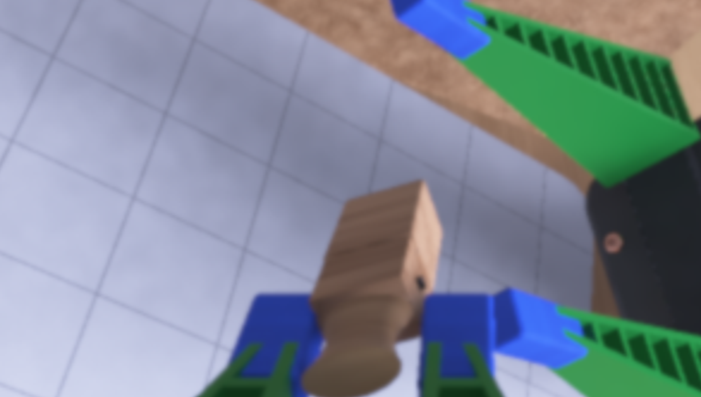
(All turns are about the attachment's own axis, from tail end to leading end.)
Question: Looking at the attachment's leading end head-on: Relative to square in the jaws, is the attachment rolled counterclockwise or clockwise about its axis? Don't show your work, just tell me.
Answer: clockwise

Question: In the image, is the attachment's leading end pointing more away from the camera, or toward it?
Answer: away
